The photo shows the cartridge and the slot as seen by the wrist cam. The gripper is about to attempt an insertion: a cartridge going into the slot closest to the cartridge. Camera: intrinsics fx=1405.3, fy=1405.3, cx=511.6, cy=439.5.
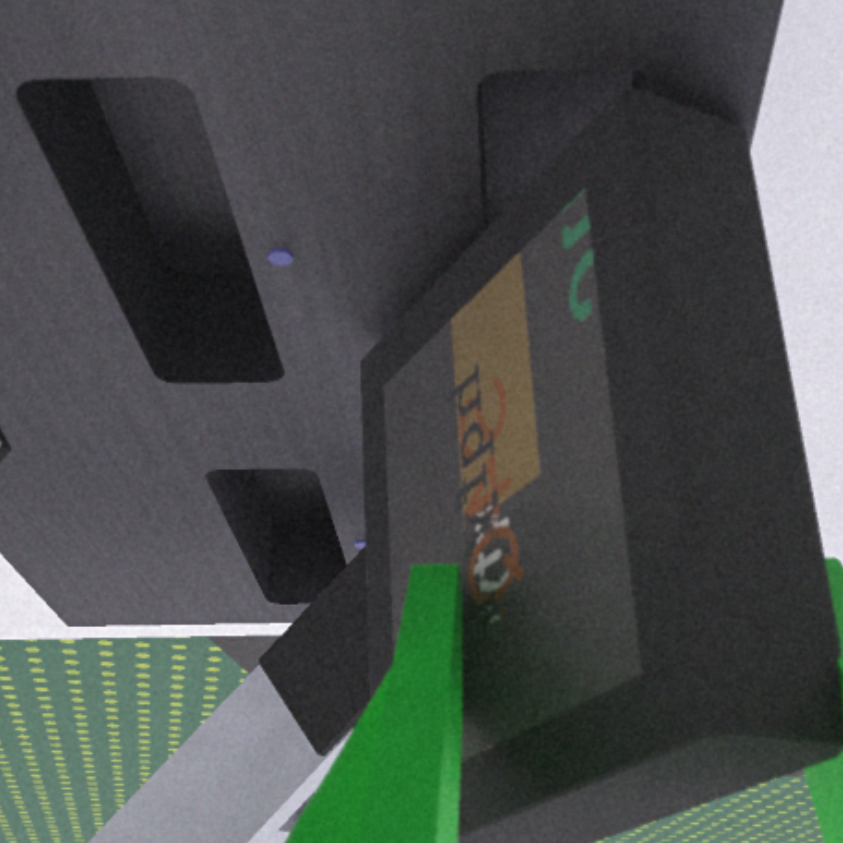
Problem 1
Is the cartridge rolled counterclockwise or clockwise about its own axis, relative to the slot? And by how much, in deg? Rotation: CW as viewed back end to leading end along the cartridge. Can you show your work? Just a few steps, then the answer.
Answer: Across its leading end, its midline runs from (469, 244) to (590, 277)
Matched to the slot, that would run from (460, 266) to (603, 256)
So it's rolled about 32° clockwise
So: Clockwise, 32°

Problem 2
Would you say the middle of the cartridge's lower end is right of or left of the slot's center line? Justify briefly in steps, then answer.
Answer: Leading end at (531, 261), slot at (560, 249)
Gap along the axis ≈ 1.1 mm
Pushed straight in, it lands at (531, 250)
Its miss has a component of 28.6 px left
Scale that way ≈ 12.2 px/mm
Offset = 28.6 / 12.2 = 2.3 mm
So: Left

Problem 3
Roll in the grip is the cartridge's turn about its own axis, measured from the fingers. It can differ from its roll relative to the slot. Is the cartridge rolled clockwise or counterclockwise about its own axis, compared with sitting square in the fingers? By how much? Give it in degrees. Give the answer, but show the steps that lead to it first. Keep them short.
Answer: Across its leading end, its midline runs from (469, 244) to (590, 277)
Square in the fingers, that would run from (460, 266) to (603, 256)
So it's rolled about 32° clockwise
So: Clockwise, 32°

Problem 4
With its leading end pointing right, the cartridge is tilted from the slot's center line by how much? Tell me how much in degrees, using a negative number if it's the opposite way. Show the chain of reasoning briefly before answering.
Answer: Leading end at (531, 261)
30 mm back along its center line: (564, 609)
If it were straight, that would be at (540, 610)
The difference has a component of 24.6 px right
At about 13.83 px/mm, that's 24.6 / 13.83 = 1.8 mm
Its back end leans asin(1.8 / 30) = 3° that way, so its leading end points left
So: -3

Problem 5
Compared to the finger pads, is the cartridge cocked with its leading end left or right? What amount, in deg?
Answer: Left, 3°

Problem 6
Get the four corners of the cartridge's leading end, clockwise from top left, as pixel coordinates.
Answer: (625, 81), (757, 129), (464, 390), (353, 365)

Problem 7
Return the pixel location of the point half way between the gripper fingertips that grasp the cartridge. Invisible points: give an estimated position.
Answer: (619, 603)

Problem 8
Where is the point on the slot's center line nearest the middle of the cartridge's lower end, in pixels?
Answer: (560, 260)
